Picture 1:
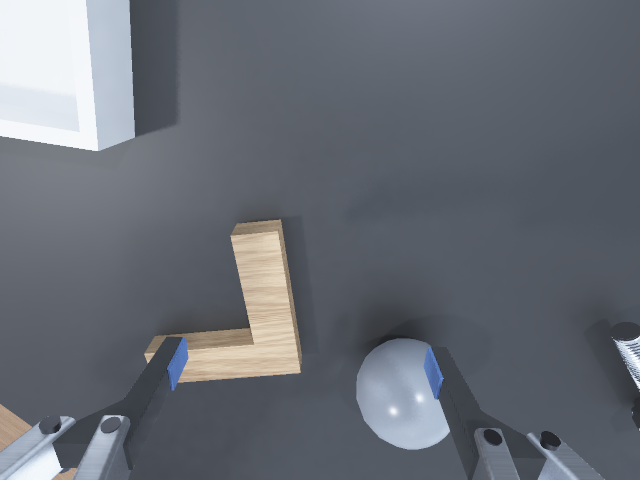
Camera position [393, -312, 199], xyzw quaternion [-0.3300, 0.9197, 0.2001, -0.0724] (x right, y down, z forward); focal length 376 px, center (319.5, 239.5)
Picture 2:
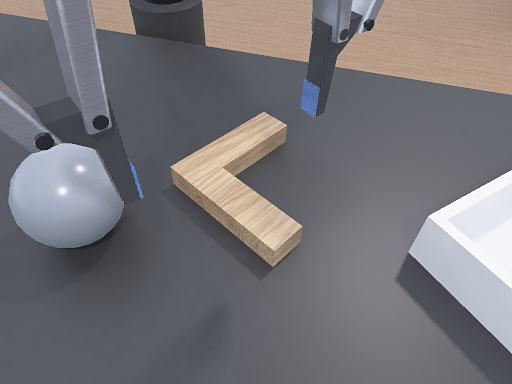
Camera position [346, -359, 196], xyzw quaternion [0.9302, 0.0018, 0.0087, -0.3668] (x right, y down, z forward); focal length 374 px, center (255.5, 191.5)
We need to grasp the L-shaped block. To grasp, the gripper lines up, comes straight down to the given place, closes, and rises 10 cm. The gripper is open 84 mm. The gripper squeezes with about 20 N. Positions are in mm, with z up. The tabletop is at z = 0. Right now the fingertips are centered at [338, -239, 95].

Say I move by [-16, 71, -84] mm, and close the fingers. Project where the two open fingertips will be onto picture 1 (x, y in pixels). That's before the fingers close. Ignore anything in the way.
[192, 339] and [326, 344]

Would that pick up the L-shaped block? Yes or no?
No
